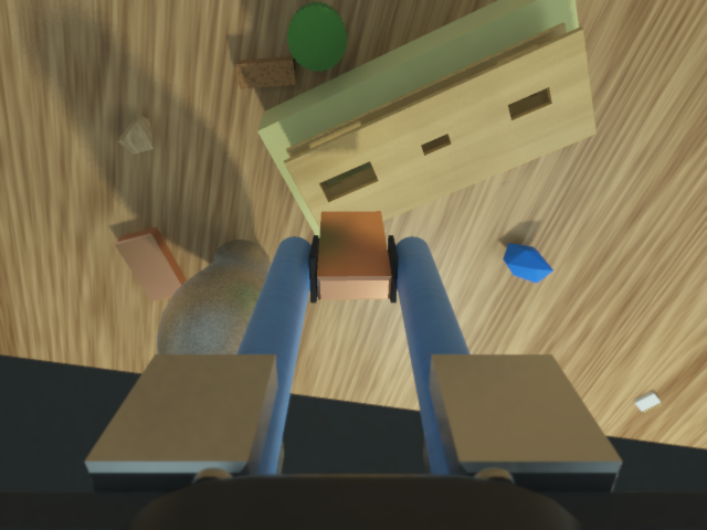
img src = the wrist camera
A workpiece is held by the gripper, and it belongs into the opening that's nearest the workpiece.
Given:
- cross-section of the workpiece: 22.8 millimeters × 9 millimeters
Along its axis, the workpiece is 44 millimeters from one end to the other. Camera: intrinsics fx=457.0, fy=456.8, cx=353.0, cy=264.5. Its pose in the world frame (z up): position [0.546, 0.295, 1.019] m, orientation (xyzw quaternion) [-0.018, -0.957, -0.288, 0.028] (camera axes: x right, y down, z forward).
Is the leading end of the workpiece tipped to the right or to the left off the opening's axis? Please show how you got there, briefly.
Leading end at [351, 220]
30 mm back along its center line: [353, 263]
If it were straight, that would be at [356, 262]
The difference has a component of 3.5 px to the left
At about 2.99 px/mm, that's 3.5 / 2.99 = 1.2 mm
Its tail end leans asin(1.2 / 30) = 2° that way, so its leading end points to the right
Answer: Right
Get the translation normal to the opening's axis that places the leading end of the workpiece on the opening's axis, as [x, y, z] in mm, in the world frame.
[-0.4, -6.4, 0.0]
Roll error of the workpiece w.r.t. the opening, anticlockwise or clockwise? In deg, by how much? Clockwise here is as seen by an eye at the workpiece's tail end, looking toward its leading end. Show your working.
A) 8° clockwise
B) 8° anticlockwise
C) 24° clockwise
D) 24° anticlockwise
Across its leading end, its midline runs from [324, 220] to [378, 220]
Matched to the opening, that would run from [326, 230] to [376, 210]
So it's rolled about 24° clockwise
Answer: C
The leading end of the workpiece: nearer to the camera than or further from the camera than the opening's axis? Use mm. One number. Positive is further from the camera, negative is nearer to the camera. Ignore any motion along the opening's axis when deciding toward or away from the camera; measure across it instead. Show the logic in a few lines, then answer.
Leading end at [351, 220], opening at [348, 182]
Gap along the axis ≈ 22.2 mm
Pushed straight in, it lands at [348, 196]
Its miss has a component of 13.8 px further from the camera
Scale that way ≈ 2.17 px/mm
Offset = 13.8 / 2.17 = 6.4 mm
Answer: 6.4
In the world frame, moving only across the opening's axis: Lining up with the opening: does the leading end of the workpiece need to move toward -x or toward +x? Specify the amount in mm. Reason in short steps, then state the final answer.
Move to the right ≈ 1.1 mm, along [-1.00, -0.10, 0.00]
Move further from the camera ≈ -6.4 mm, along [-0.10, 1.00, 0.00]
x: 1.1 × -1.0 + -6.4 × -0.1 = -0.5 mm
Answer: -x, 0.5 mm
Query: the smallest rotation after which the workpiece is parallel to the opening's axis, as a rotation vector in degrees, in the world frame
[1, -2, 0]
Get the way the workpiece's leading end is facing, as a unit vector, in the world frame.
[-0.04, -0.01, -1.00]
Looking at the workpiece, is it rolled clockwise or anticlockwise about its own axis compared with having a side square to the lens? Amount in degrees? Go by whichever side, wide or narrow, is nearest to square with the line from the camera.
Clockwise, 2°
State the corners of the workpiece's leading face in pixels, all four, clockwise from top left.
[323, 212], [378, 212], [377, 228], [324, 228]
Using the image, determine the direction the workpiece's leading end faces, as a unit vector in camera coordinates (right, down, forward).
[-0.03, -0.56, 0.83]
